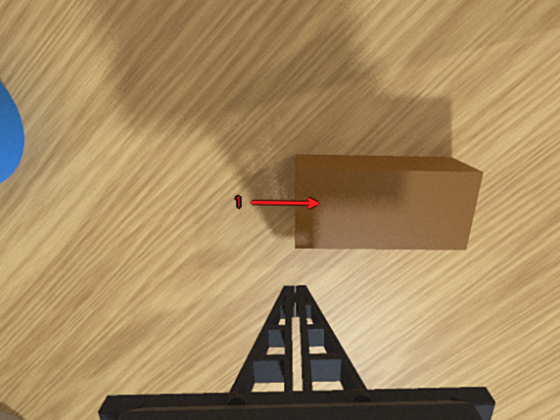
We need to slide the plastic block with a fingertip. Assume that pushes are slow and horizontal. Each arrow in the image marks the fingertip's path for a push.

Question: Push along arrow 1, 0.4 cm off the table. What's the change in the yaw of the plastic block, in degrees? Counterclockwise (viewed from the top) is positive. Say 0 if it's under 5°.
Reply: 0
